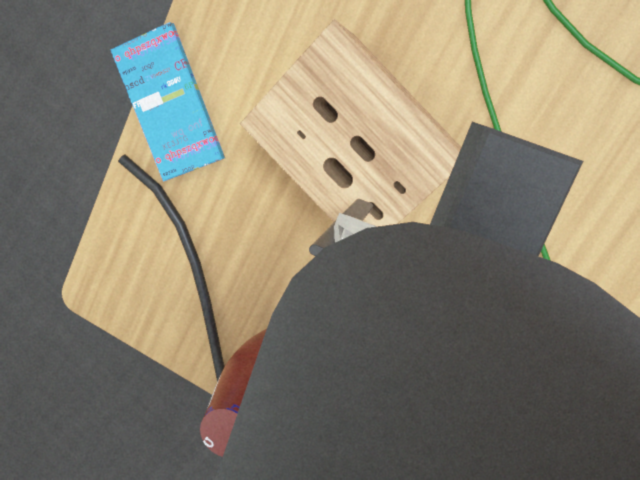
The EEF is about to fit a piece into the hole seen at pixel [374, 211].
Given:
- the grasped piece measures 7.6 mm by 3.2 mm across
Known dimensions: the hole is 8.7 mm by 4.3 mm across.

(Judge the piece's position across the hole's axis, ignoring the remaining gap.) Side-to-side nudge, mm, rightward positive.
4.0 mm
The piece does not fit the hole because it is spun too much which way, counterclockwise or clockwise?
counterclockwise
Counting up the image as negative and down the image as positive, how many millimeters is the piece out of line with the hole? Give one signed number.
-3.2 mm
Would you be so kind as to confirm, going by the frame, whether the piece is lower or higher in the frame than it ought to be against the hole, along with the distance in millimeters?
Higher, 3.2 mm
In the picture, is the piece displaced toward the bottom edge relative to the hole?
No
